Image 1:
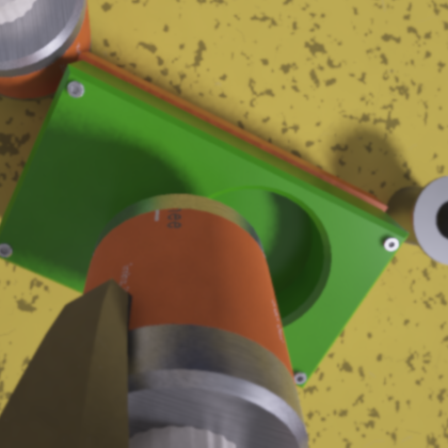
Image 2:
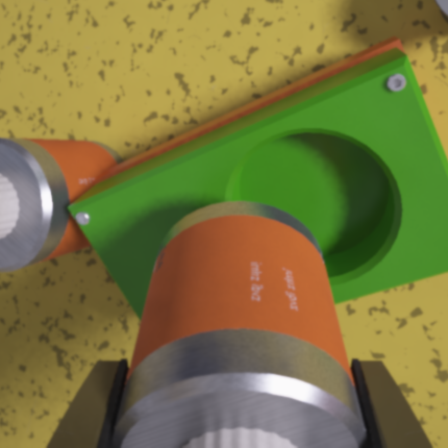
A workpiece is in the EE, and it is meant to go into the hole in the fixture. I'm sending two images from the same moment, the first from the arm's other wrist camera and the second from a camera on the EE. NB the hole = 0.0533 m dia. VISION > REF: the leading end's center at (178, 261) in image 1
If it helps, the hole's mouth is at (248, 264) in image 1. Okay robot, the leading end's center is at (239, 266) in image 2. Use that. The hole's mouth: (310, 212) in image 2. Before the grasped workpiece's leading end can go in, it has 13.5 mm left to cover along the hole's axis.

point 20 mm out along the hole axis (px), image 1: (258, 296)
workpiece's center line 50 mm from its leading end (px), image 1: (177, 417)
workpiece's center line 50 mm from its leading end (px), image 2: (239, 419)
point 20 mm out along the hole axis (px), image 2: (307, 243)
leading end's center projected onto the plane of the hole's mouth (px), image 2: (246, 245)
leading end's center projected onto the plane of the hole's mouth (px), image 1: (178, 242)
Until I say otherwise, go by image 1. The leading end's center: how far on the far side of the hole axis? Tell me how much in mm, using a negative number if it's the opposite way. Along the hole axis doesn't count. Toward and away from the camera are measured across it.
-12
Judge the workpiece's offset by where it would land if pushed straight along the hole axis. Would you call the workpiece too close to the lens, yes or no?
Yes
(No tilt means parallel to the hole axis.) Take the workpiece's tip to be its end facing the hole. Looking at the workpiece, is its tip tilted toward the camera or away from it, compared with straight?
toward
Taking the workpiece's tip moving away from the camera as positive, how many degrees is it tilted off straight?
-13°
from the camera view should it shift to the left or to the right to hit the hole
to the right
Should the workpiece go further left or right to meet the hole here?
right
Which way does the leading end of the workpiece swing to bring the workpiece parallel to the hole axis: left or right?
left
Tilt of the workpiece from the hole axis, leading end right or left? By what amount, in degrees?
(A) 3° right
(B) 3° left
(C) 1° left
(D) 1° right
A
